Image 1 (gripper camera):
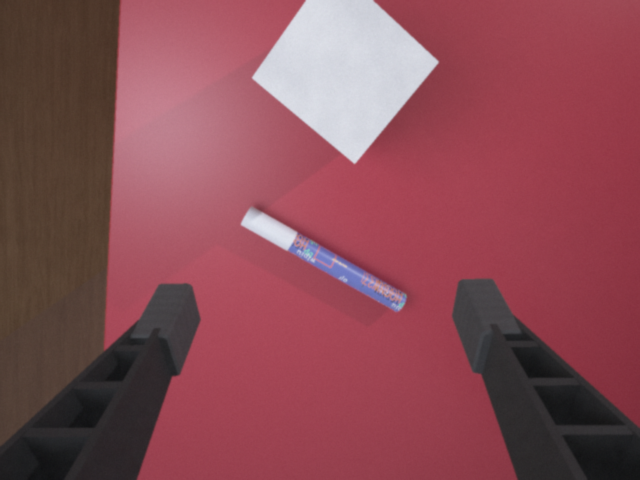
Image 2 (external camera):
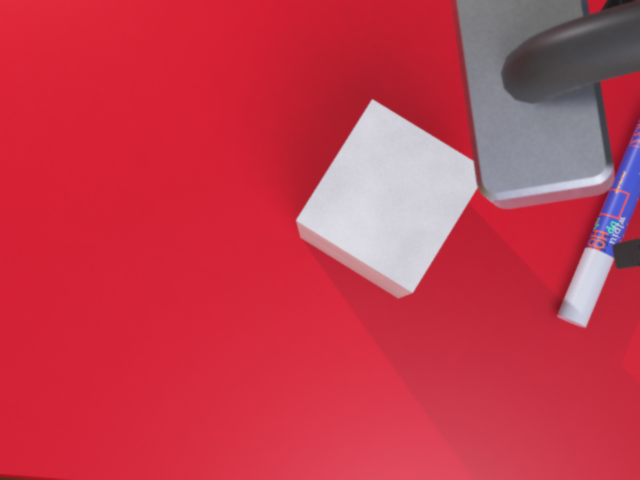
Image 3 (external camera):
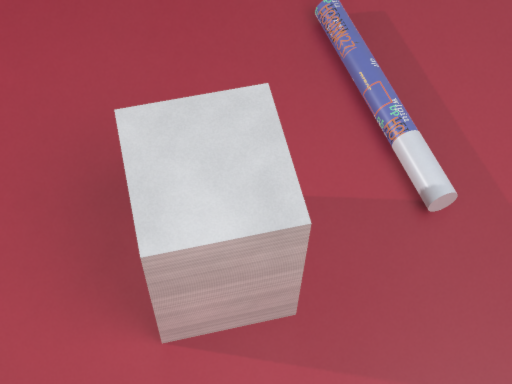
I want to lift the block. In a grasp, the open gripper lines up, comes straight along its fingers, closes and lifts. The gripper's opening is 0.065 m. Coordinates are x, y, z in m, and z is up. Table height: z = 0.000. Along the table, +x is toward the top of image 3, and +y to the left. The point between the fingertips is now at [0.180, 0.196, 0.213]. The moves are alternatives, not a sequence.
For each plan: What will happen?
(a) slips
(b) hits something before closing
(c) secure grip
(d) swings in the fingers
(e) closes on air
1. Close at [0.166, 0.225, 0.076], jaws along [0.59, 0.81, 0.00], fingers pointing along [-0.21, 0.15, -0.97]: a
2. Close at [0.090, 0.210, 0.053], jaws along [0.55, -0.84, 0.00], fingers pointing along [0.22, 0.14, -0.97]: e
